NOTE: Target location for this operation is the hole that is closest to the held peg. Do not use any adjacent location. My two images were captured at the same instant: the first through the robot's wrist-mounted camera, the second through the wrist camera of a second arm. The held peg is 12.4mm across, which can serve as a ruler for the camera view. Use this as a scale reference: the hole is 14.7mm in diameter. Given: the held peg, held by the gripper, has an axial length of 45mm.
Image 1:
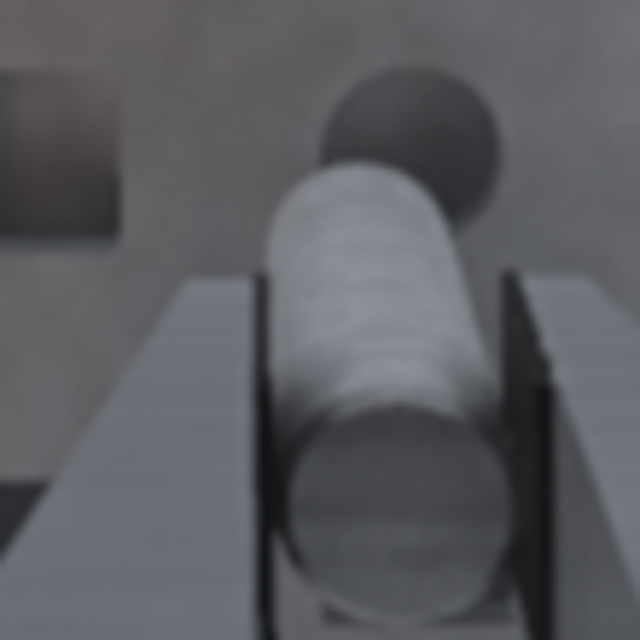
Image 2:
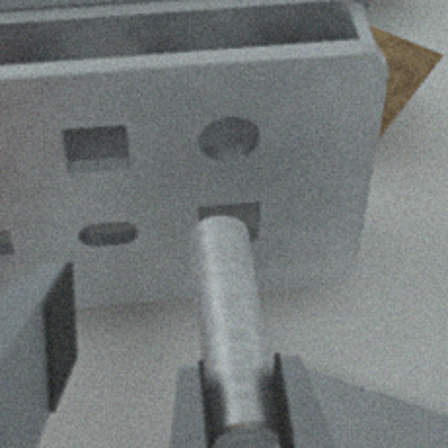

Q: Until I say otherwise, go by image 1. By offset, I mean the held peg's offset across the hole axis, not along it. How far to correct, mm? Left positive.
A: -5.5 mm
